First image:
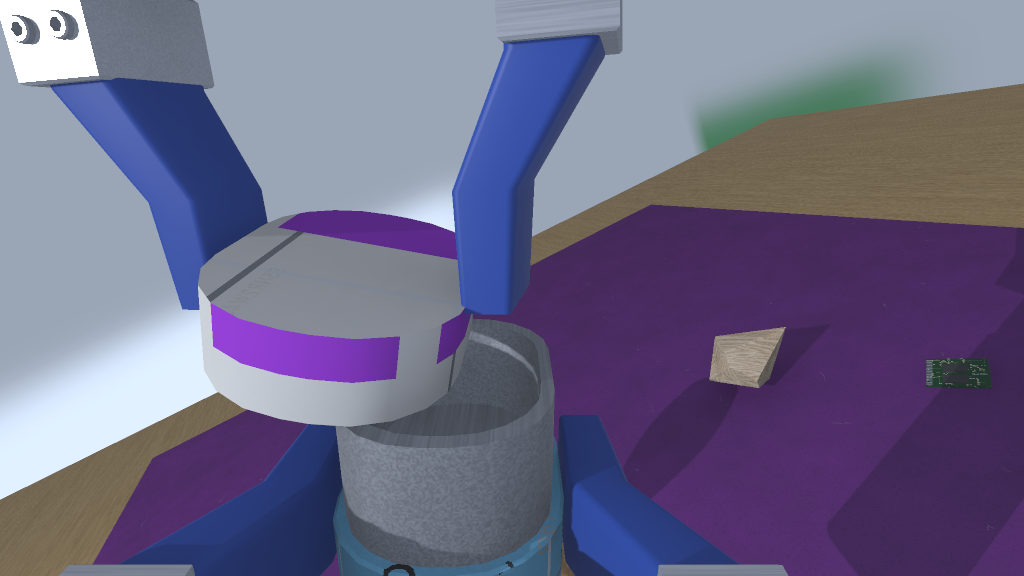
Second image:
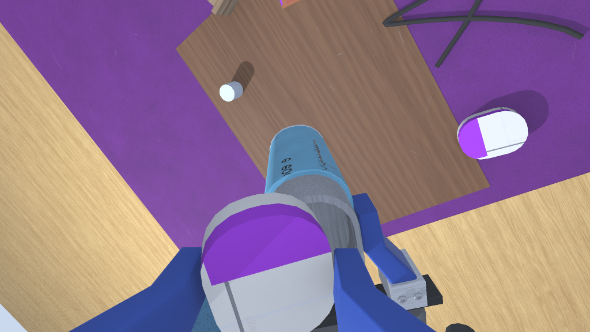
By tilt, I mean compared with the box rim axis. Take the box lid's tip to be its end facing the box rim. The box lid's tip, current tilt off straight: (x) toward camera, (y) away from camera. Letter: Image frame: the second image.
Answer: x
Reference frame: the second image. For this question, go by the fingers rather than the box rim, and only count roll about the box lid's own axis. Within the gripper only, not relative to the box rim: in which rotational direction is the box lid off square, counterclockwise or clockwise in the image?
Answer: Counterclockwise
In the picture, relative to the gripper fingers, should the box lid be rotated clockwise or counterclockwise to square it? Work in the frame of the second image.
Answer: It should be rotated clockwise.
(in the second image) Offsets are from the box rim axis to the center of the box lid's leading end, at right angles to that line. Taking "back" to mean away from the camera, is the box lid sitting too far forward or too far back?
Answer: too far forward
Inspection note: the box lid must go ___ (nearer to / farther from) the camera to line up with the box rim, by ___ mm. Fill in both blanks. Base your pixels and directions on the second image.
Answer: Farther from, 2 mm
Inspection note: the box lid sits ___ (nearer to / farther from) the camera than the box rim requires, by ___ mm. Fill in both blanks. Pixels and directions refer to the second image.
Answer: Nearer to, 2 mm
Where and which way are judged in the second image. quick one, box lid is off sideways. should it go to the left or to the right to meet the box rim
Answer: to the right
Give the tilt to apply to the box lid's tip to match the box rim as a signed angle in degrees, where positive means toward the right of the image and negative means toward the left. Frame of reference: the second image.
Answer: +11°
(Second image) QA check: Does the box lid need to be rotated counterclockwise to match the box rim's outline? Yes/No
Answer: Yes
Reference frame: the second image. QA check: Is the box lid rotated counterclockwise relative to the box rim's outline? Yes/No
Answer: No
